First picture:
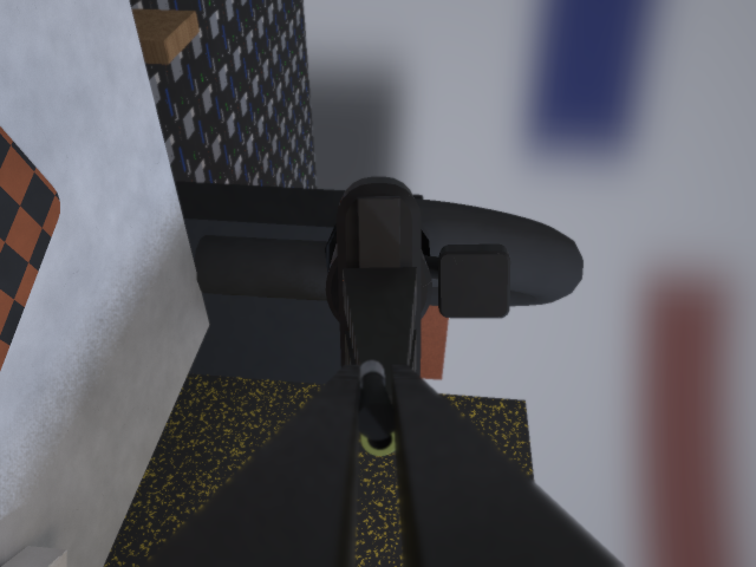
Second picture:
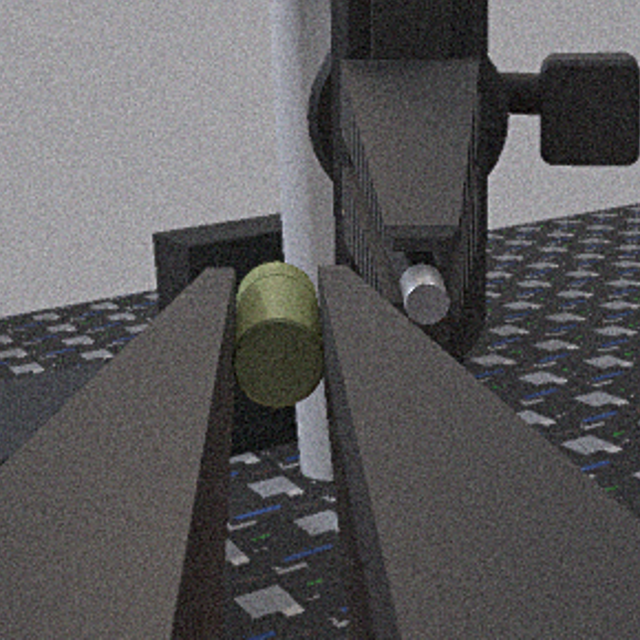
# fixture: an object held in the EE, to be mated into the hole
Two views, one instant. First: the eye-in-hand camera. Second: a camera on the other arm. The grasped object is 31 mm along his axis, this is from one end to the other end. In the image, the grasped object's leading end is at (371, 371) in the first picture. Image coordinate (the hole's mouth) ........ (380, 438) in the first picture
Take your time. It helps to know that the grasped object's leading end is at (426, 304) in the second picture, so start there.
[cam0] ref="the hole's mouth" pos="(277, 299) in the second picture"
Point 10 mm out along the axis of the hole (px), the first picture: (380, 457)
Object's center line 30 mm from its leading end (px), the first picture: (376, 419)
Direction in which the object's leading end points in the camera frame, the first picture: [-0.05, -0.23, 0.97]
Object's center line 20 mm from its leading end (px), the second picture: (414, 260)
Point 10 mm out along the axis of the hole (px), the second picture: (276, 279)
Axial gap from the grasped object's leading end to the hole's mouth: 2.4 mm
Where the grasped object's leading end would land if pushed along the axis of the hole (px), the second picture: (429, 309)
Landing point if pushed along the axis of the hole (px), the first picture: (371, 367)
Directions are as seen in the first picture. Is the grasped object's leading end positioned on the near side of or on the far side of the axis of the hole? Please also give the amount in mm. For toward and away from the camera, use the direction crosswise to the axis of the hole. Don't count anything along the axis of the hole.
Near side, 22.5 mm
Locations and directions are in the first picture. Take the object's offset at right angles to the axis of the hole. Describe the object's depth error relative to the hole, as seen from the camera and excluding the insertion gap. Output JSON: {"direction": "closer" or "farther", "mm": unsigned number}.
{"direction": "closer", "mm": 22.5}
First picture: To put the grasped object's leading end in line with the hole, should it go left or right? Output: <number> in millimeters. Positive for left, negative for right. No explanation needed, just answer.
-2.1
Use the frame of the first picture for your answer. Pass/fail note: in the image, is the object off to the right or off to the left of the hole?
Off to the left
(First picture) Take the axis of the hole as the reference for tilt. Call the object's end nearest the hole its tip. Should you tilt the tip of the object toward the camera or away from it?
toward
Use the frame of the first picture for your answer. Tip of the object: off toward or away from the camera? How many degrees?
Away, 2°
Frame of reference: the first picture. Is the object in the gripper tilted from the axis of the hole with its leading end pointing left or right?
Left
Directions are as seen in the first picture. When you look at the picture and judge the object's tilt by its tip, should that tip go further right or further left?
The tip should go further right.
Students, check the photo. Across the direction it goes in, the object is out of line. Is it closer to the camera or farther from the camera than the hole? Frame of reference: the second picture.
Farther
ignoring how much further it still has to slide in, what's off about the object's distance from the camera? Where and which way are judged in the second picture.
it's too far
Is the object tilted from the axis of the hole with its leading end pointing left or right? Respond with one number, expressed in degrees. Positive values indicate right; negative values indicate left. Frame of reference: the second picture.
-2
